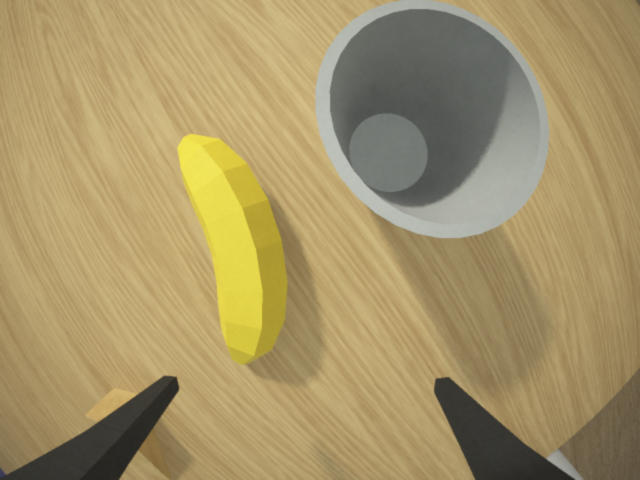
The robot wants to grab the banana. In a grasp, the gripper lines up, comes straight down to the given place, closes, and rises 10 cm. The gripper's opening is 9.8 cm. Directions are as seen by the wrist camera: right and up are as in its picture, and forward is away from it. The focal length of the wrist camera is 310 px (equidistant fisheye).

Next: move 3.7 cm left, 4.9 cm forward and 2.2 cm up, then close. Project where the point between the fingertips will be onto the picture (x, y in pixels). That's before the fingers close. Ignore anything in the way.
(234, 304)

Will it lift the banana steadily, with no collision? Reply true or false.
true
